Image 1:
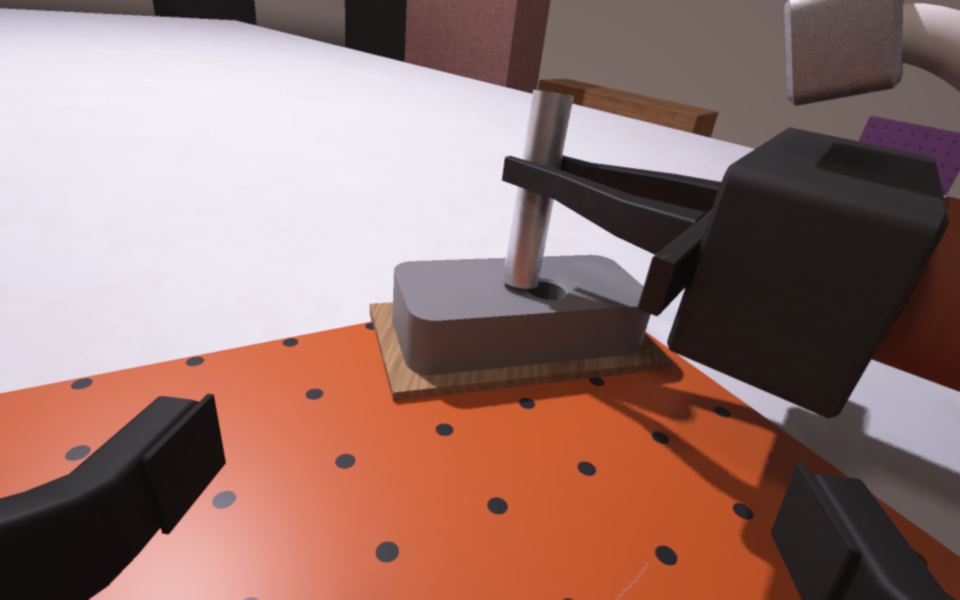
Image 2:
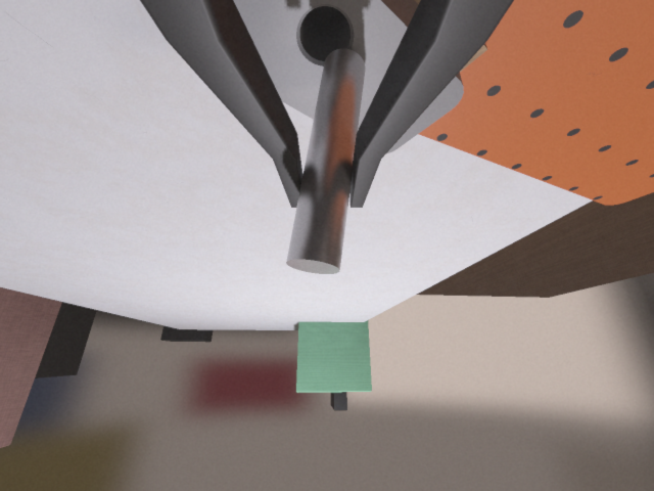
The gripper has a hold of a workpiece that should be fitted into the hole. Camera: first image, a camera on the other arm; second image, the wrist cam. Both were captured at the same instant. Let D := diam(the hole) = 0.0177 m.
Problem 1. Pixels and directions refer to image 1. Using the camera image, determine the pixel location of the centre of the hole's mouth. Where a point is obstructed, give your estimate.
(546, 288)

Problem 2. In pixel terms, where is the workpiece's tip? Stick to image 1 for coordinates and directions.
(520, 282)

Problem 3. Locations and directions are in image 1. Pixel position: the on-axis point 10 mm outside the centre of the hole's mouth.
(550, 268)

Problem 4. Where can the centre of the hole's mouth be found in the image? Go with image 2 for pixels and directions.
(325, 38)

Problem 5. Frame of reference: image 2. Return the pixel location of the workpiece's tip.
(344, 69)

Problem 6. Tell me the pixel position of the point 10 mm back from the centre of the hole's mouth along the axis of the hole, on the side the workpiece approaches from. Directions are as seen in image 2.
(325, 57)

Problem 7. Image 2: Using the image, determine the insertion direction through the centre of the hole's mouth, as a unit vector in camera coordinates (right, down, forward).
[0.00, -0.93, 0.38]

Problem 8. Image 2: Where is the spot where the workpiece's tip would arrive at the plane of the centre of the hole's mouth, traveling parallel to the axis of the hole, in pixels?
(344, 65)

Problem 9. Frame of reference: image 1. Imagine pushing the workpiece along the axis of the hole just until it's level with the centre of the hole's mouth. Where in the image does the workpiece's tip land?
(519, 286)

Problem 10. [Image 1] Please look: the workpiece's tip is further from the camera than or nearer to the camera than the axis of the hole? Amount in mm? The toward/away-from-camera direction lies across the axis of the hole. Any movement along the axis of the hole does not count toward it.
Nearer, 2.1 mm

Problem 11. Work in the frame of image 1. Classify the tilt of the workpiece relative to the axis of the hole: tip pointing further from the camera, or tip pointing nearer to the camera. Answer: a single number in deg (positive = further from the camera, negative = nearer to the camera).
-9

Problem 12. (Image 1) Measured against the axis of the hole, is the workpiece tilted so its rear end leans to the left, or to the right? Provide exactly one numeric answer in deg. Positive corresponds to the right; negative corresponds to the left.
0

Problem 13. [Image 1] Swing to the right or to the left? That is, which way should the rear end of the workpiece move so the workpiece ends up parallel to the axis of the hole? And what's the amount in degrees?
0 degrees

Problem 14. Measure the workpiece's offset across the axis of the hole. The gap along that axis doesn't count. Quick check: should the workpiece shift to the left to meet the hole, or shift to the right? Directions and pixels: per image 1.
It should shift to the right.

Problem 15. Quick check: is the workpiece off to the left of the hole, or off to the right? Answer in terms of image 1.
It's off to the left.
